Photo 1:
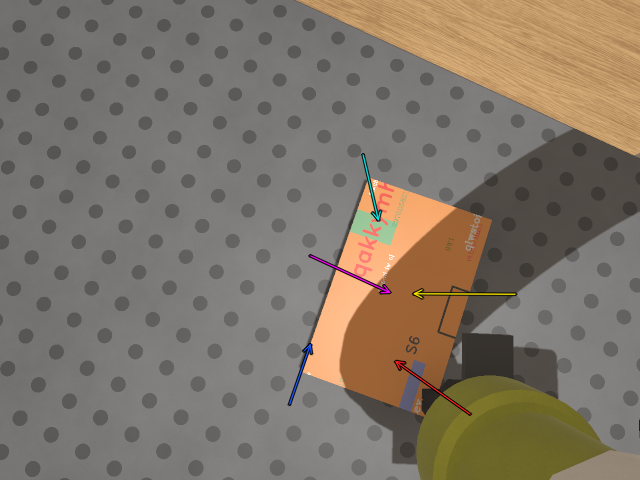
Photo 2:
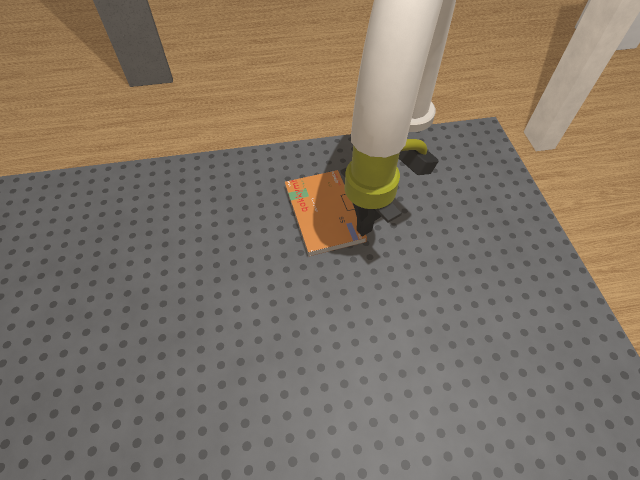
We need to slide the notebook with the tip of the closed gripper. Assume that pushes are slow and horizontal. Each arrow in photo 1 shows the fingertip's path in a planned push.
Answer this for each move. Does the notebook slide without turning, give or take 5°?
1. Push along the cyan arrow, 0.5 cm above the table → Yes
